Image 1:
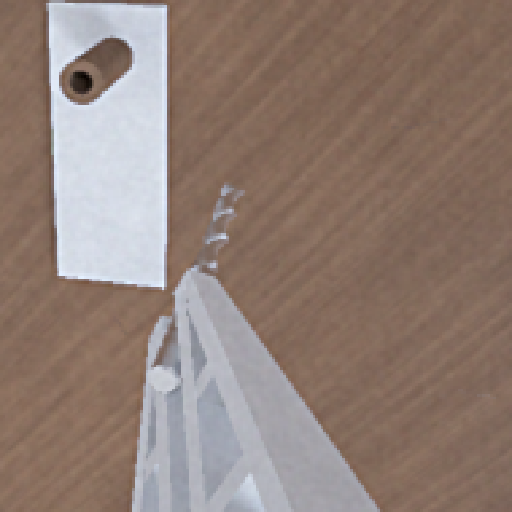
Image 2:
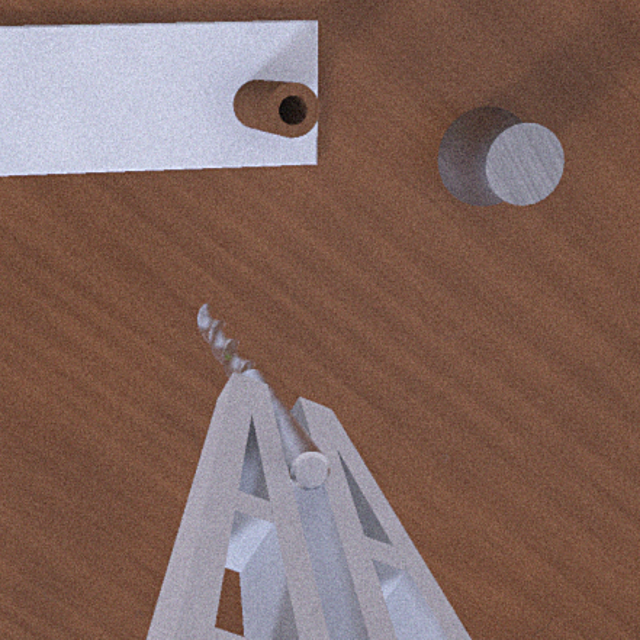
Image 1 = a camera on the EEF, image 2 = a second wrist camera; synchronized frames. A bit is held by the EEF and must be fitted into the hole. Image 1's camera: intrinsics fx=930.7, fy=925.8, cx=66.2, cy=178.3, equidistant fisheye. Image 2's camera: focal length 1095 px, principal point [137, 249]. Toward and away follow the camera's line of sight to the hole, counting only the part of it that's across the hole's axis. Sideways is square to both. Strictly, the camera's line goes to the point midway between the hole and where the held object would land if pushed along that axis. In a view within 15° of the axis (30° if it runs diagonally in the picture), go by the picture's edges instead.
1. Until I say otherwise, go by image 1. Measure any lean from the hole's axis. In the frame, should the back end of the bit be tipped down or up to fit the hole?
up

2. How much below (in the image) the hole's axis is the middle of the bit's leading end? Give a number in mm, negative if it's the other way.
+17.5

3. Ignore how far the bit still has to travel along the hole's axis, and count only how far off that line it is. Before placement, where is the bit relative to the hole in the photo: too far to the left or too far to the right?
It's too far to the right.

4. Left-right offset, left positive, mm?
-36.0 mm

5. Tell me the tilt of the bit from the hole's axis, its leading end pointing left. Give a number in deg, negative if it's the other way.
+1

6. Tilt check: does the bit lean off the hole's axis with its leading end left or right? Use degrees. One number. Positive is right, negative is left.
-1
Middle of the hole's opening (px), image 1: [81, 82]
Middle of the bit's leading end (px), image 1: [234, 189]
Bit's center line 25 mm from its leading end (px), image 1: [216, 240]
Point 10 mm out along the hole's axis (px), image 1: [66, 93]
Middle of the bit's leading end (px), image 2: [204, 315]
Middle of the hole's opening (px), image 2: [293, 110]
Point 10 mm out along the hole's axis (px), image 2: [309, 112]
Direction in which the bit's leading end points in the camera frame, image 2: [-0.11, -0.19, 0.98]
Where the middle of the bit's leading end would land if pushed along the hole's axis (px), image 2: [195, 304]
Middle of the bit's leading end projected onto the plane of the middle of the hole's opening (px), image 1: [240, 175]

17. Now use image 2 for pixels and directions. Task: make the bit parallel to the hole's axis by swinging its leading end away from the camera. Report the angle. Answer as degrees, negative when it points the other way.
-1
